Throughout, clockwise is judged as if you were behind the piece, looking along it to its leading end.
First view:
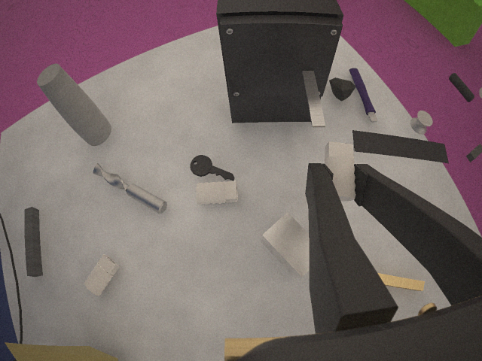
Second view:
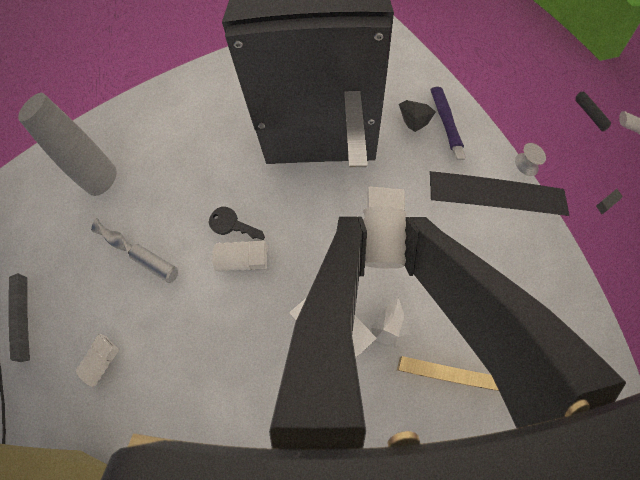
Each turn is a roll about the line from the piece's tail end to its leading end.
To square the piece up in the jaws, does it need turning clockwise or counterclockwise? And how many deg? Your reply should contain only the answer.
2 deg clockwise
